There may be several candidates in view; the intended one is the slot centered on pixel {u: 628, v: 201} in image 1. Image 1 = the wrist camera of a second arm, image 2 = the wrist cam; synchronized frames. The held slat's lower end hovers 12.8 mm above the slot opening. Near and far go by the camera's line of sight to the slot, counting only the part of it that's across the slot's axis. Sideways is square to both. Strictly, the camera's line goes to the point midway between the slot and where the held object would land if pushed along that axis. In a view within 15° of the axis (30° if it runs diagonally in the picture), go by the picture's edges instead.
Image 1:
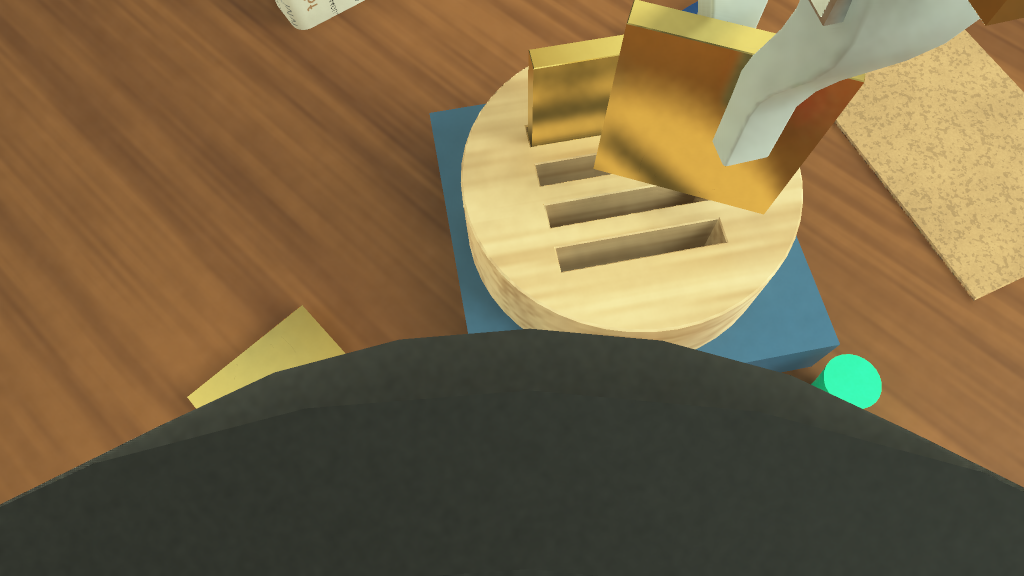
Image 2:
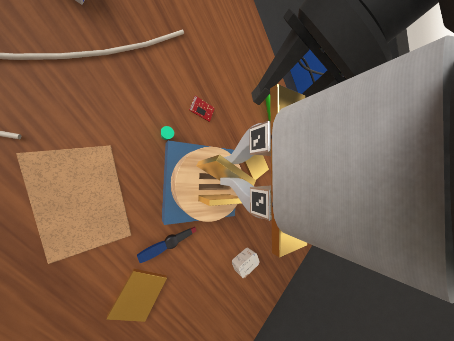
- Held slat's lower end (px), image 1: (679, 181)
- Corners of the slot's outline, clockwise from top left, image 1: (545, 204), (703, 177), (711, 198), (550, 227)
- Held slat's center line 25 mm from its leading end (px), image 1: (706, 124)
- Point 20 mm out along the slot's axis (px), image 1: (639, 160)
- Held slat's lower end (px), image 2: (213, 173)
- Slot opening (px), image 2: (216, 176)
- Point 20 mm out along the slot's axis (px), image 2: (223, 177)
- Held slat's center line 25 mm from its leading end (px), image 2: (223, 172)
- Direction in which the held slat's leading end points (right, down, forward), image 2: [-0.50, 0.05, 0.87]
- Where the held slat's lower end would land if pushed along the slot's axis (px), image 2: (208, 173)
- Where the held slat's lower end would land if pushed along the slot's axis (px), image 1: (670, 206)

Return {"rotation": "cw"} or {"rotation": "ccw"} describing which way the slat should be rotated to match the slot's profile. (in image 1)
{"rotation": "ccw"}

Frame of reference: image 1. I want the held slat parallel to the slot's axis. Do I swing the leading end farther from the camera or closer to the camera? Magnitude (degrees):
2° closer

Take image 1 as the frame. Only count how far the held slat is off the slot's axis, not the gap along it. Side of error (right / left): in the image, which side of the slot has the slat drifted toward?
Right

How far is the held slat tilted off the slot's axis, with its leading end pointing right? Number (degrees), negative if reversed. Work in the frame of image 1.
-2

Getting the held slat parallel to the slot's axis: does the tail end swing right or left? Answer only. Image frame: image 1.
Left

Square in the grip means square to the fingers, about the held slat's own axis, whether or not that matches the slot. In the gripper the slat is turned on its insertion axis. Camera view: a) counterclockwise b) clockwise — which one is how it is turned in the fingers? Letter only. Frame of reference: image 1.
b

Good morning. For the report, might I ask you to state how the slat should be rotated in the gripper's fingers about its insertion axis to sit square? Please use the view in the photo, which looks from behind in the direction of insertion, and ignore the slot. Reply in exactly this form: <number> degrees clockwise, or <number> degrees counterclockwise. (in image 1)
31 degrees counterclockwise
